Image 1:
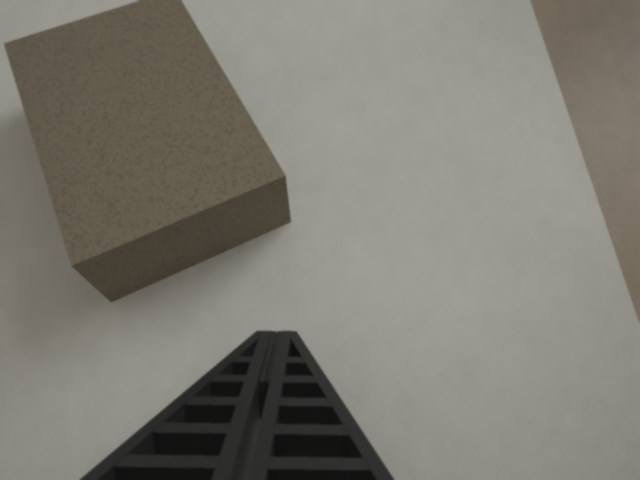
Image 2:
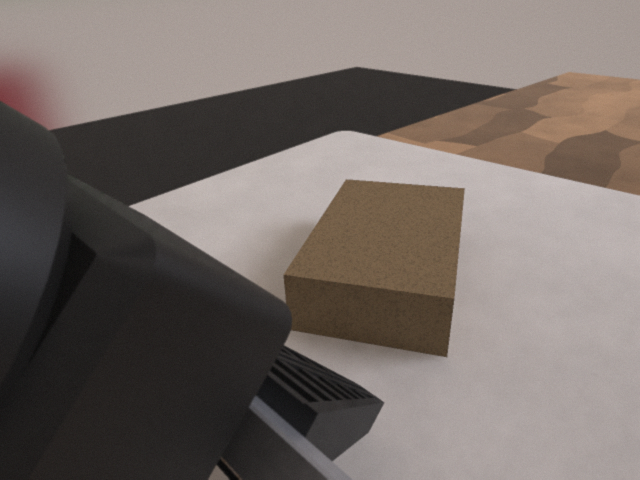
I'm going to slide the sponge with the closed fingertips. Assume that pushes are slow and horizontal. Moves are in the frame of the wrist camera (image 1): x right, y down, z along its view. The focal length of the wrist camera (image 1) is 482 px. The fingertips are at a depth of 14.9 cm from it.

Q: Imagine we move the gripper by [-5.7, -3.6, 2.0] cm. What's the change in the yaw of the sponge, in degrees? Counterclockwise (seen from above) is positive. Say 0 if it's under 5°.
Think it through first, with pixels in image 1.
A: The push goes from [277, 347] to [118, 232].
In image 1, it goes mostly left.
The center of mass is at [145, 131]. Projected to the push's height, it's at [147, 135].
The push's line passes below the center of mass.
Pushing left, below the center of mass, turns it clockwise.
Answer: -15
